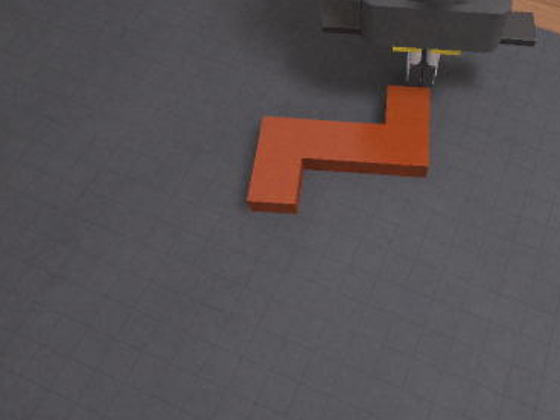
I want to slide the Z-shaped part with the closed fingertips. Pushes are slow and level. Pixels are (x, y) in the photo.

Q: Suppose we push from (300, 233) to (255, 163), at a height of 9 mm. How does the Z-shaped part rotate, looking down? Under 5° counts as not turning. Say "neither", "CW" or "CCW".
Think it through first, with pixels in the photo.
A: In the photo, it goes mostly up.
The center of mass is at (344, 147).
The push's line passes left of the center of mass.
Pushing up, left of the center of mass, turns it clockwise.
Answer: CW
